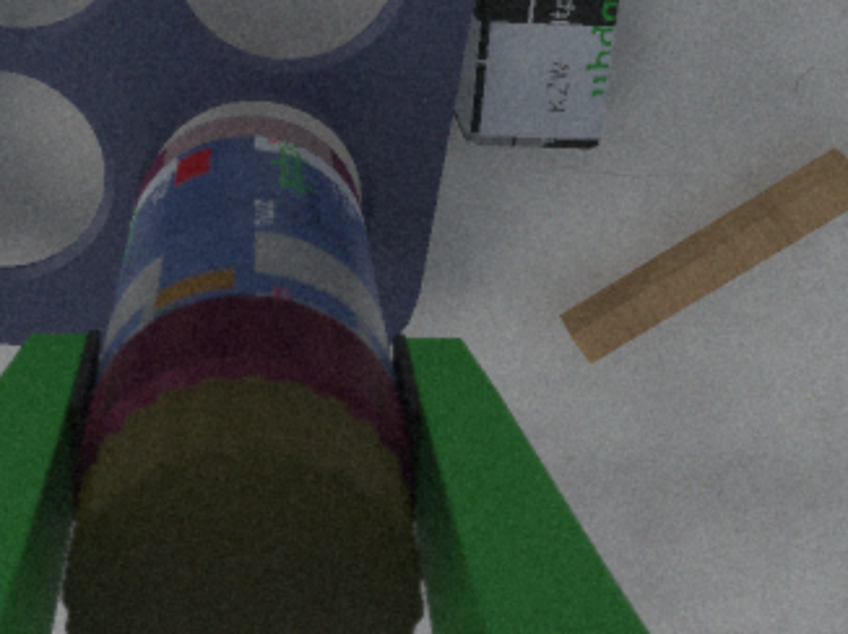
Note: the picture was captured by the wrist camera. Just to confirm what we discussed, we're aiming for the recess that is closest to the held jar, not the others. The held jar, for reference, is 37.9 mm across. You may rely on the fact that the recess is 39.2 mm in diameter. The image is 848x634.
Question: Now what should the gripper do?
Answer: Move the held jar 1.0 mm right and 4.4 mm away from the camera. Then push it straight in.
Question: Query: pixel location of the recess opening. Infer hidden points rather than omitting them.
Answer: (254, 203)
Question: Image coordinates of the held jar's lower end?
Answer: (248, 214)
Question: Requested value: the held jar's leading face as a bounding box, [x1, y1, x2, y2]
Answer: [149, 121, 347, 302]
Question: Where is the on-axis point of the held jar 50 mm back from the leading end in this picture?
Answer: (245, 390)
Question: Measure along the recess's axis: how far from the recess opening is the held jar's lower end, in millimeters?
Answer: 13.3 mm
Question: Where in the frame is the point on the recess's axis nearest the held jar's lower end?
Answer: (254, 238)
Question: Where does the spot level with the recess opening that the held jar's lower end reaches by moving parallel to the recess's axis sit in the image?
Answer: (248, 181)
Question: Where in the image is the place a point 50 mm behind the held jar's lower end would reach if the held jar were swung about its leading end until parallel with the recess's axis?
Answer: (245, 390)
